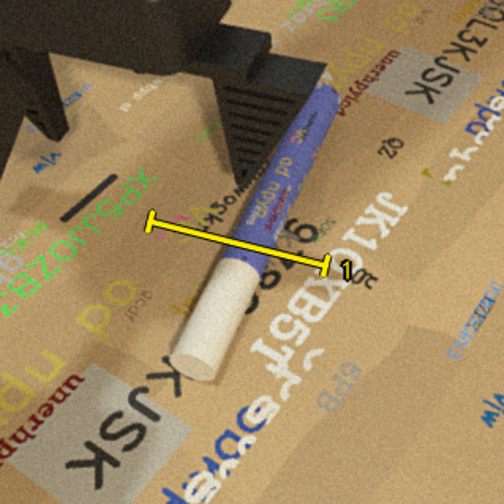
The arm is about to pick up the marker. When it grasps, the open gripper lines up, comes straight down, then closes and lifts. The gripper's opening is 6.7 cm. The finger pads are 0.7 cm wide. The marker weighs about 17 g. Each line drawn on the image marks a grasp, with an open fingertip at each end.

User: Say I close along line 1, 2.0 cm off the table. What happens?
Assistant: The fingers miss it, and close on air.
